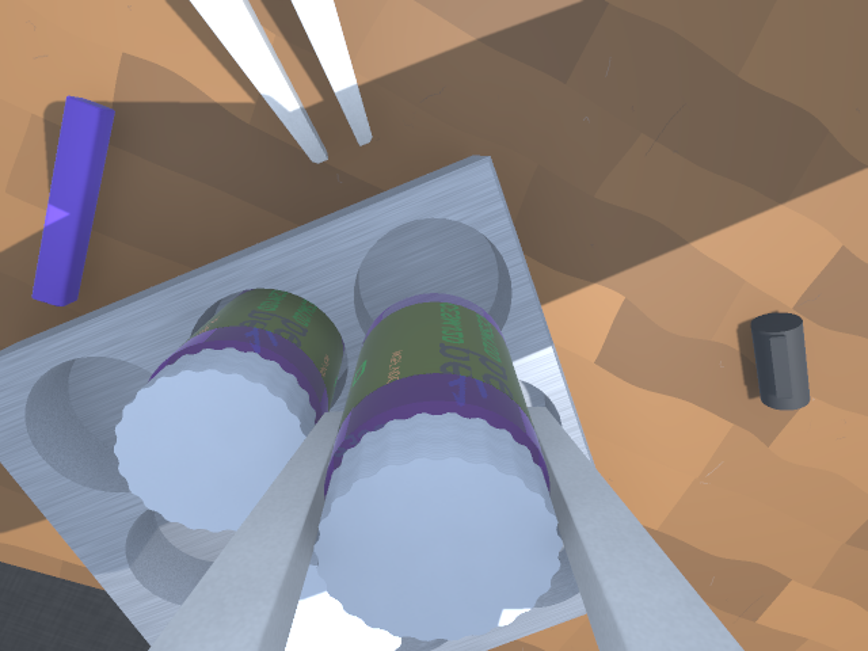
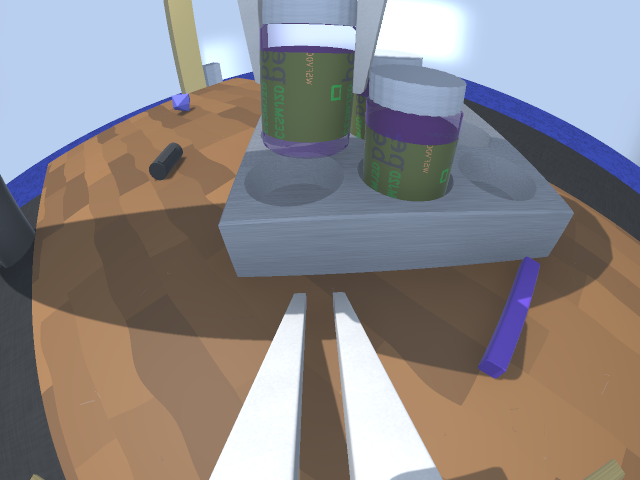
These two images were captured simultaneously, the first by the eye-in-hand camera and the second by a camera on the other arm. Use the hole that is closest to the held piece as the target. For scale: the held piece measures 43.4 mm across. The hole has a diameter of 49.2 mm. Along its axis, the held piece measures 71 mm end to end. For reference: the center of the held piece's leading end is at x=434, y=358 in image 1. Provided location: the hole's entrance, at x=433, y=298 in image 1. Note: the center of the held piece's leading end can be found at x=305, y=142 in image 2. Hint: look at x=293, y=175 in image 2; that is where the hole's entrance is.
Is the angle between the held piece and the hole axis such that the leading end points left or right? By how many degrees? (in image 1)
Right, 4°
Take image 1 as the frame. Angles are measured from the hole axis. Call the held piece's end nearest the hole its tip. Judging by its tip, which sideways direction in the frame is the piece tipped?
Right
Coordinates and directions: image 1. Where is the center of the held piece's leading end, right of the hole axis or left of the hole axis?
Left
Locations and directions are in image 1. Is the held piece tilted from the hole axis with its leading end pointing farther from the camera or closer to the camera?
Closer
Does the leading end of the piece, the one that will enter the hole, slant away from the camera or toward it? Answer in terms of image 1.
toward
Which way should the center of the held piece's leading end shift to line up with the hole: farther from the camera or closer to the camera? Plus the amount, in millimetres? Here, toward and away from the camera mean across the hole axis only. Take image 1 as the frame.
Closer, 15.4 mm
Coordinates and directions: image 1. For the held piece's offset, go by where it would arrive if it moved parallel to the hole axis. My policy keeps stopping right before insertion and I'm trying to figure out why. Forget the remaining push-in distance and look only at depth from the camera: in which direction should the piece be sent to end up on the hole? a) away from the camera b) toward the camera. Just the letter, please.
b
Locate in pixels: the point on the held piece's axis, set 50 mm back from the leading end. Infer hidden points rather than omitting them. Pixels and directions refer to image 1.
x=436, y=471
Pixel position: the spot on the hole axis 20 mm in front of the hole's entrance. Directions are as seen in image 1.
x=439, y=318
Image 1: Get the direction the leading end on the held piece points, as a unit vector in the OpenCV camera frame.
[-0.02, -0.38, 0.92]
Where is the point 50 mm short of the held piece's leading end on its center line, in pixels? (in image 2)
x=308, y=43
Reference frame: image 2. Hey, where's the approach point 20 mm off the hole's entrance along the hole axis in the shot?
x=289, y=138
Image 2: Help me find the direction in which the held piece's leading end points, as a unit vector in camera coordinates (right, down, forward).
[-0.05, 0.75, 0.66]
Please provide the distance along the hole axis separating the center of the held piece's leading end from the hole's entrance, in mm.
10.6 mm
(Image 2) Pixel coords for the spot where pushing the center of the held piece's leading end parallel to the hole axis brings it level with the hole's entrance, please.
x=307, y=159
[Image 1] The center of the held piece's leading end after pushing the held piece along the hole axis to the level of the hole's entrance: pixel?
x=431, y=345
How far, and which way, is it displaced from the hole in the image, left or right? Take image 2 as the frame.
7.5 mm right
